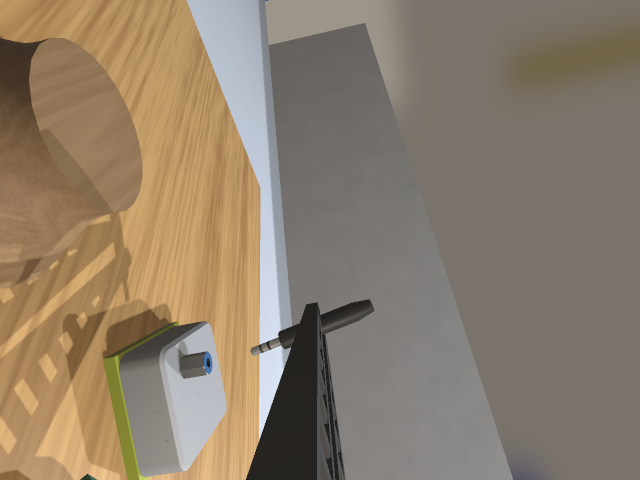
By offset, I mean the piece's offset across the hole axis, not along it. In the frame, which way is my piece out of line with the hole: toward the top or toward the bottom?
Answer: top
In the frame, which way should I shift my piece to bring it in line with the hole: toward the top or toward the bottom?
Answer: bottom
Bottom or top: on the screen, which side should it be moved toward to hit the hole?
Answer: bottom
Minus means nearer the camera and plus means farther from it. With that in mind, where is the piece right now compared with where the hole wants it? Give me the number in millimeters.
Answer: -2.0 mm
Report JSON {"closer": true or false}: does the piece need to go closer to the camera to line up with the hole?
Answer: {"closer": false}
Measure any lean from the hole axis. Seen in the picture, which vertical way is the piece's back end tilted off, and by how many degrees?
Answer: Up, 11°
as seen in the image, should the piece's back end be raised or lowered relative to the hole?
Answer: it should be lowered.
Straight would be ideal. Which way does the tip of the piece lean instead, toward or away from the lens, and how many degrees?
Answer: Away from the lens, 8°
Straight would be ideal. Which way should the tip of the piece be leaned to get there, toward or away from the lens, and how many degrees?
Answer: Toward the lens, 8°
